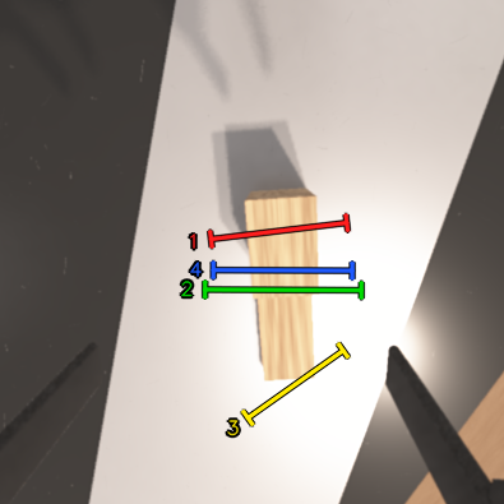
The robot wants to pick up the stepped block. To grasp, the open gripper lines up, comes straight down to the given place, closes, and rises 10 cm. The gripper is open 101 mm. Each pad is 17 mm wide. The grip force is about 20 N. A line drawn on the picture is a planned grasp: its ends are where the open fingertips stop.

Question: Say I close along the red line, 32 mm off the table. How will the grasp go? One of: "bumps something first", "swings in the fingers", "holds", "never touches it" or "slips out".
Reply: holds
